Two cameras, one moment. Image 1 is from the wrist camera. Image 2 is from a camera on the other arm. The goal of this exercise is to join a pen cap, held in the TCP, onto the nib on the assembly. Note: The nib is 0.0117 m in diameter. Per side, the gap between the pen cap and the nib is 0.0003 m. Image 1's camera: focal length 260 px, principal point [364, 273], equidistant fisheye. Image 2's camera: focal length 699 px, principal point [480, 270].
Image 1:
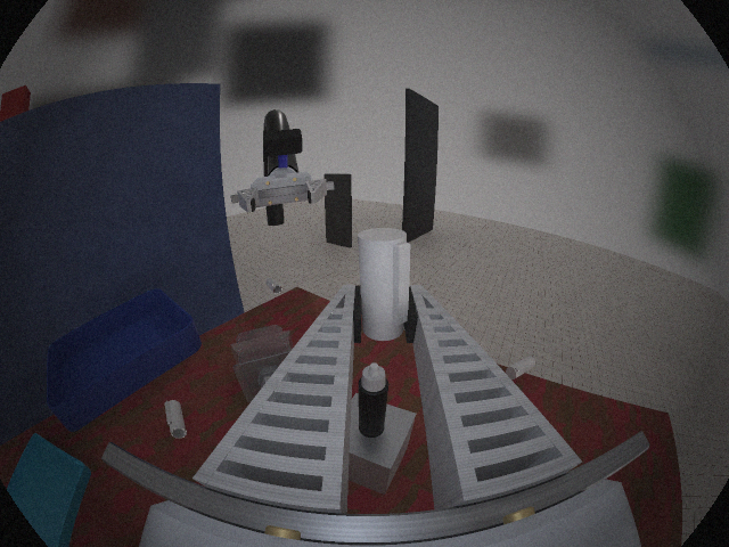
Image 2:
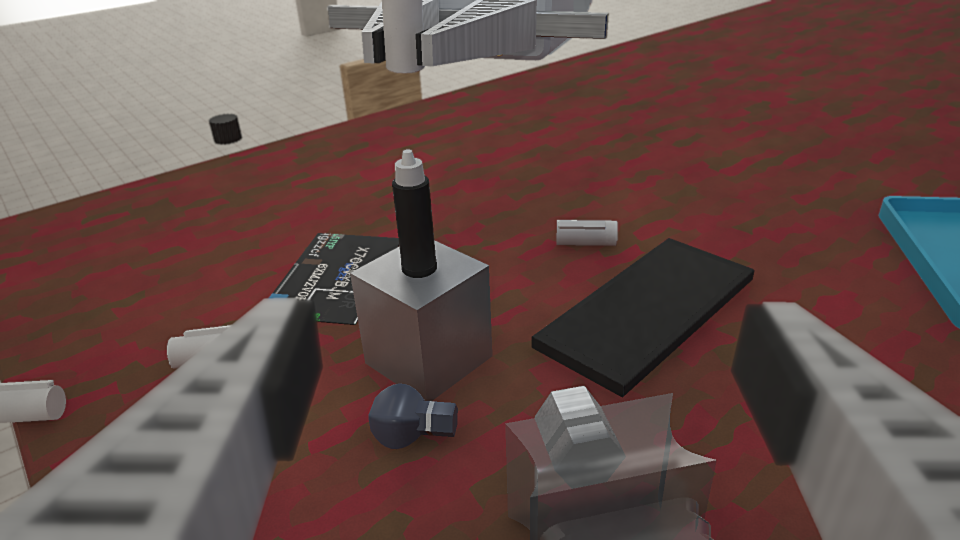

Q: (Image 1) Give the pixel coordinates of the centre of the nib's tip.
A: [374, 365]
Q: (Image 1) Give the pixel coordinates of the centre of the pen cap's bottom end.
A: [383, 328]
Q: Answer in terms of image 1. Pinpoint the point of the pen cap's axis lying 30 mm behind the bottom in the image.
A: [382, 247]
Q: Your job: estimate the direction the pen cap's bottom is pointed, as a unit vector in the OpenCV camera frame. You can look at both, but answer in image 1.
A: [0.04, 0.91, 0.41]
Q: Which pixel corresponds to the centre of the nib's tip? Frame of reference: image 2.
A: [407, 151]
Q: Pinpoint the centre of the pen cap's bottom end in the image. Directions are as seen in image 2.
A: [405, 67]
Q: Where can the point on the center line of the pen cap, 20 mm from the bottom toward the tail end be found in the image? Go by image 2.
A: [402, 12]
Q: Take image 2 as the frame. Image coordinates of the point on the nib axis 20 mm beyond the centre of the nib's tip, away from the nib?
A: [402, 101]
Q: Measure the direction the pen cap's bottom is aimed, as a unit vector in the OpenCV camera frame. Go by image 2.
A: [-0.01, 0.83, 0.55]
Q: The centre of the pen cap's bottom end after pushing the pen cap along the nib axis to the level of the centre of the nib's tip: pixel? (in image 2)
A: [412, 140]
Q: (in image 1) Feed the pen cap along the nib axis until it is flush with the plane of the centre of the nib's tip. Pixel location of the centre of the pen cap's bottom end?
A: [379, 383]
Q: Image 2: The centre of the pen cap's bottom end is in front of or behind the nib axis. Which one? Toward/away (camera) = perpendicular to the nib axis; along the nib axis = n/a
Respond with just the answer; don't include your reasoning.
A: behind
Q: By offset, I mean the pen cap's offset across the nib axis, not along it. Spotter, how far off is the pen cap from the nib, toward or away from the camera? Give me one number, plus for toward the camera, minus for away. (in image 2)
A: -10.9 mm
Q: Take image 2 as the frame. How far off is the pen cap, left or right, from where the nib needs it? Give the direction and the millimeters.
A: 2.5 mm right
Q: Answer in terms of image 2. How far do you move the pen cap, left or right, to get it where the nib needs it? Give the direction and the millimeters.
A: 2.5 mm left
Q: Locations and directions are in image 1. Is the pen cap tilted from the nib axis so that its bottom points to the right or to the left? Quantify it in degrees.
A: right, 3°
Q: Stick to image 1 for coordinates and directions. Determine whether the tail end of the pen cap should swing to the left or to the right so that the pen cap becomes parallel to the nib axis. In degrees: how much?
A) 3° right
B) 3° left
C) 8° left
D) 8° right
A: A
